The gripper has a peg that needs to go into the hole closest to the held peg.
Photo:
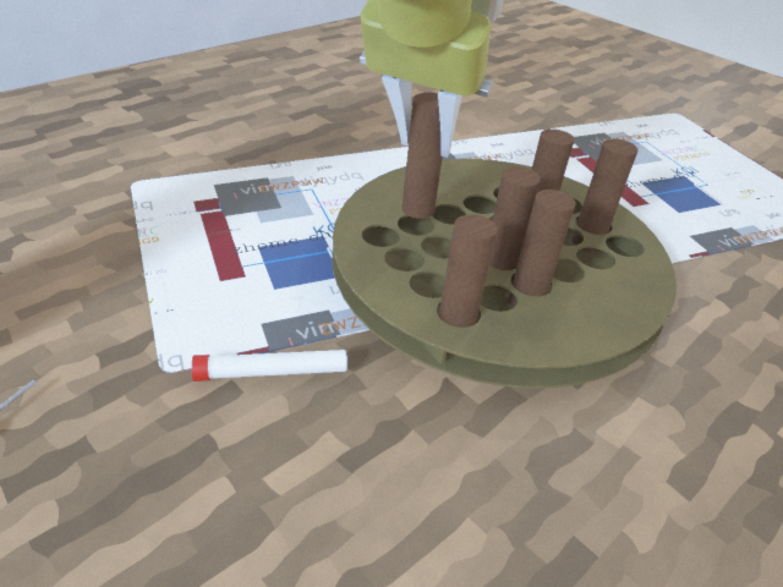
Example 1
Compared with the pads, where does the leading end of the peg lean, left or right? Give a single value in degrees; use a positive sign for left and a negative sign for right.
-3

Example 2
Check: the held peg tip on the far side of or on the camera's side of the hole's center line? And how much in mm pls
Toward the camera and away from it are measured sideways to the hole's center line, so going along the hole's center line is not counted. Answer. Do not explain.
1 mm to the camera's side

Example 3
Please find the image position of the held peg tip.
(418, 209)

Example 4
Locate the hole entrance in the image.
(416, 224)

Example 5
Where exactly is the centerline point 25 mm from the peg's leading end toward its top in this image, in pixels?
(421, 183)

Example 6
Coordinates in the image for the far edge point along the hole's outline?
(417, 214)

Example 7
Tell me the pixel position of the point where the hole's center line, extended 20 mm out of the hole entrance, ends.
(418, 204)

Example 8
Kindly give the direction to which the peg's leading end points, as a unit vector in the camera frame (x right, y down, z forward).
[-0.06, 0.76, 0.65]

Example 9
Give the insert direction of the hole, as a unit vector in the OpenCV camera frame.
[-0.06, 0.76, 0.65]

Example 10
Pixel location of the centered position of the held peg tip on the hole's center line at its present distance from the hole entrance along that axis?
(418, 208)

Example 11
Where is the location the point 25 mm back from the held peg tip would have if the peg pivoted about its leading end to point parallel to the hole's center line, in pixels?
(421, 183)
